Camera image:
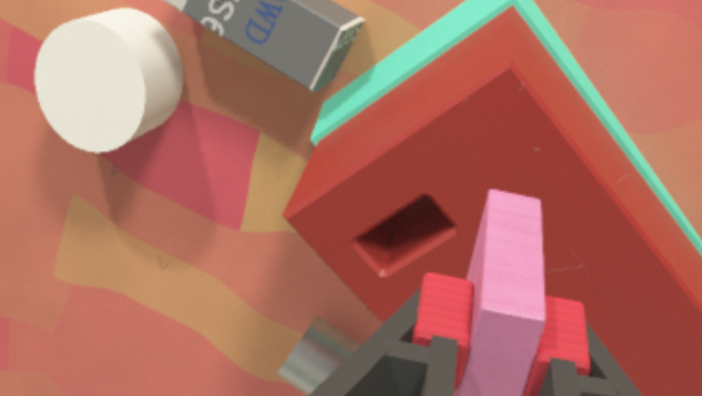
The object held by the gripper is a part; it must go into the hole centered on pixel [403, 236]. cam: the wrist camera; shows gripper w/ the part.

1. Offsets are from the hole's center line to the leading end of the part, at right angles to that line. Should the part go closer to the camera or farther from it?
Farther
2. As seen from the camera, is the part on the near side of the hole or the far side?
near
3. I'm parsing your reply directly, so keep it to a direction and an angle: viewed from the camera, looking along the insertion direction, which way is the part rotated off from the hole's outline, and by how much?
counterclockwise 41°
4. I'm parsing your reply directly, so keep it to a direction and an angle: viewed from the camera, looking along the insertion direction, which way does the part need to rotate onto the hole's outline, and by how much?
clockwise 41°
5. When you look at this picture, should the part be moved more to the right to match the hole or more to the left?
left
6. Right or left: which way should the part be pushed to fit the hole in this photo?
It should be pushed to the left.
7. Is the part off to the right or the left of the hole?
It's off to the right.
